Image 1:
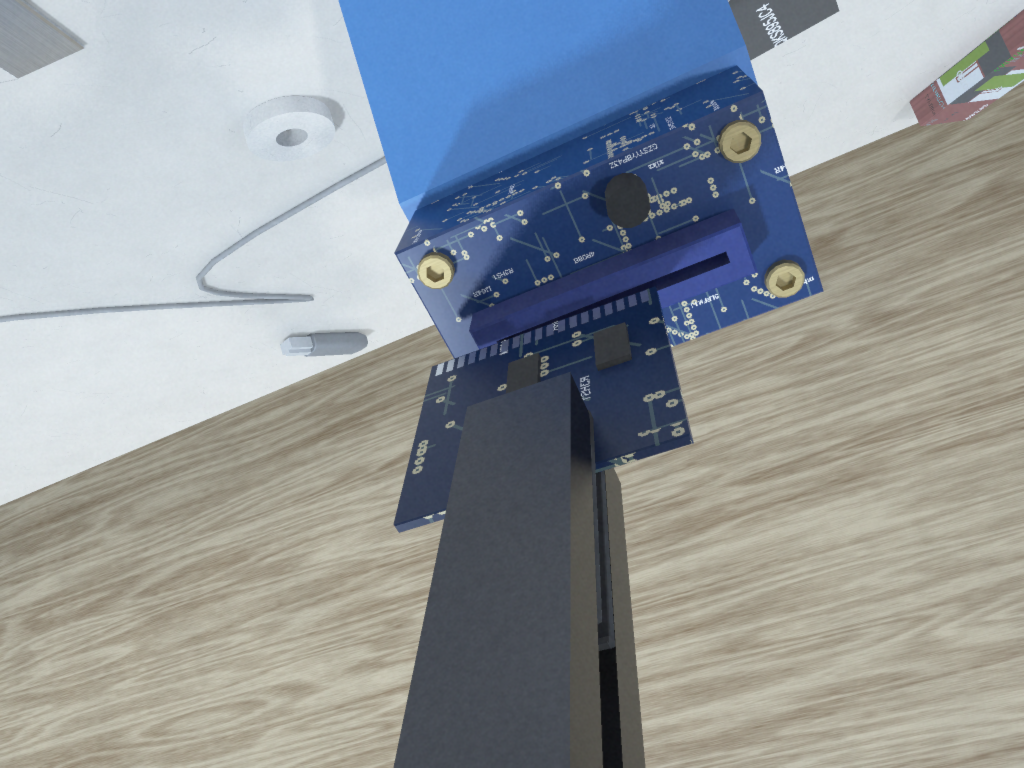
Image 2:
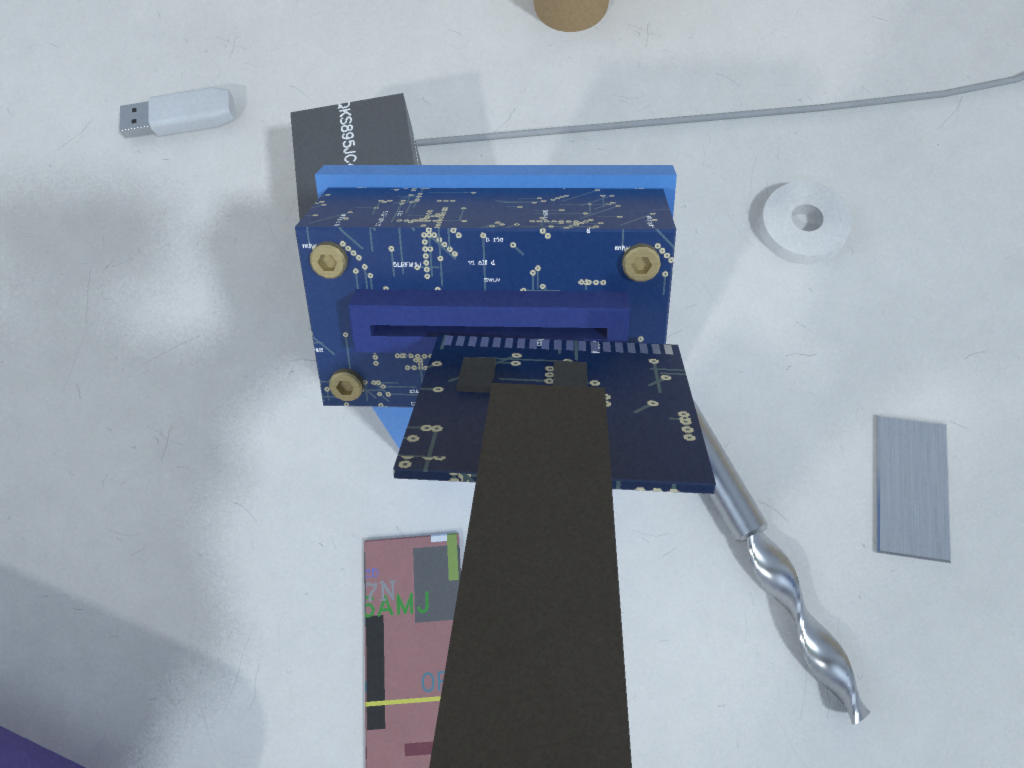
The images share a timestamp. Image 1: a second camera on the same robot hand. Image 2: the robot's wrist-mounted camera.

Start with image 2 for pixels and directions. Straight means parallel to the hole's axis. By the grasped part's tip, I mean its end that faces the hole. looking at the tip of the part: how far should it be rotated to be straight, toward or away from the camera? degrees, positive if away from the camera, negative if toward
-2°
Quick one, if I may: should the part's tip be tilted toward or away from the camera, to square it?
Toward
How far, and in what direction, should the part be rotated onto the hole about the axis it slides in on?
2 degrees counterclockwise
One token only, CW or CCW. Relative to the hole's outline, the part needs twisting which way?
CCW
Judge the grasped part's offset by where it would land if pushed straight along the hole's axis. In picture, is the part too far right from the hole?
Yes
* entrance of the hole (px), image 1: x=608, y=303
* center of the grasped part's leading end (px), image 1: x=541, y=331
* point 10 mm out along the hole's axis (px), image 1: x=611, y=331
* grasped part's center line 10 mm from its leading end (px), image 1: x=540, y=362
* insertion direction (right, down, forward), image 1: [0.06, -0.51, 0.86]
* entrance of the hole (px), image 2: x=487, y=332
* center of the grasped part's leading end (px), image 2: x=557, y=343
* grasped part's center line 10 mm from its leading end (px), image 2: x=556, y=371
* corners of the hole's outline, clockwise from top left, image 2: x=369, y=324, x=607, y=328, x=607, y=339, x=371, y=336
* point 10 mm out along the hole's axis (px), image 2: x=482, y=360
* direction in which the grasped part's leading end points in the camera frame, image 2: [0.06, -0.48, 0.88]
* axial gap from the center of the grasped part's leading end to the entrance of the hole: 2.3 mm
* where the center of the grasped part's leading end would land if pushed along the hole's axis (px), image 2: x=557, y=337
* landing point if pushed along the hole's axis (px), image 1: x=541, y=325
